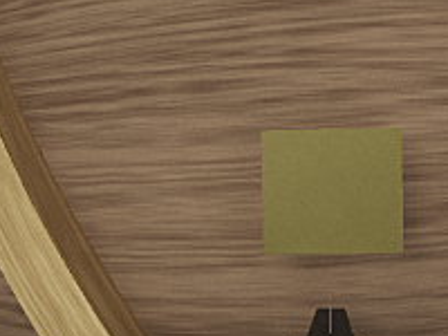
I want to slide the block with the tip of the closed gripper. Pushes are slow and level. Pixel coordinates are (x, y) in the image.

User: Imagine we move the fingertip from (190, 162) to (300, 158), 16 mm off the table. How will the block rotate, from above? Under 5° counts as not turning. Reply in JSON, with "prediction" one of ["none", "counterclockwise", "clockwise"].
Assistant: {"prediction": "clockwise"}
